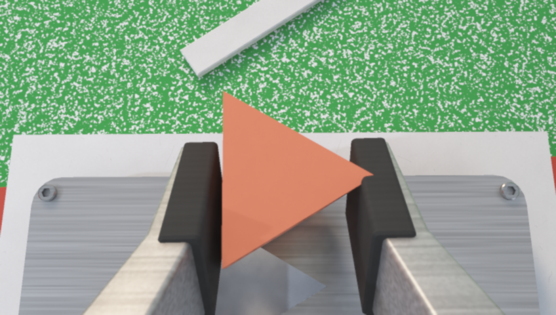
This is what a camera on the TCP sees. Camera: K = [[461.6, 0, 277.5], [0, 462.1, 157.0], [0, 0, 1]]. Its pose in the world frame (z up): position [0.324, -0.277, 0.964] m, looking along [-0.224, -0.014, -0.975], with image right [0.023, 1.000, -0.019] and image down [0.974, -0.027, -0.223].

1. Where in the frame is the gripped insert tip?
(258, 209)
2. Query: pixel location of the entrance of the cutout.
(248, 286)
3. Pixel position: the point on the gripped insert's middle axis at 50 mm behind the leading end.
(271, 181)
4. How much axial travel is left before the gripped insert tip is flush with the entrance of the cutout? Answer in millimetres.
Can't tell exactly when looking along the axis: about 1 to 17 mm. A look from the side would settle it.
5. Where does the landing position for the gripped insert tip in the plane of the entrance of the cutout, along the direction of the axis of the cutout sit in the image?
(259, 211)
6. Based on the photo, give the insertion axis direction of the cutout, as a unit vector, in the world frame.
[0.00, 0.00, -1.00]
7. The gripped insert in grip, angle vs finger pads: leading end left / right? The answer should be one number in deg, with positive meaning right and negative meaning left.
-6.7
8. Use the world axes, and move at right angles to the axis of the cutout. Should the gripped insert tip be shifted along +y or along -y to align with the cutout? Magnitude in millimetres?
-y, 3.8 mm
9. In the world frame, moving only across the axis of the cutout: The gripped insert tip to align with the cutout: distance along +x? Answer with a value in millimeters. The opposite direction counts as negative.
23.7
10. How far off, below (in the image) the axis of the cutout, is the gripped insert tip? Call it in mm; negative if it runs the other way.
-23.7
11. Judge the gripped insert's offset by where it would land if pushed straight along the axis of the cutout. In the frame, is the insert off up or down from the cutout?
up
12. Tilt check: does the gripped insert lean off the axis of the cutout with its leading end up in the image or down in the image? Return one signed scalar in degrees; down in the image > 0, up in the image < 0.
0.6
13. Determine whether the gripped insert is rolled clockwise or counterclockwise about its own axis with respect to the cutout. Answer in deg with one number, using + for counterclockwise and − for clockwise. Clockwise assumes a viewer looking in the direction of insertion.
1.1
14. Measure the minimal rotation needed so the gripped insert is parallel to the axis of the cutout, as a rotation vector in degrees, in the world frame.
[7, 0, 0]
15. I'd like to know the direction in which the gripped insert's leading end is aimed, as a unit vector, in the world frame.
[0.01, -0.12, -0.99]
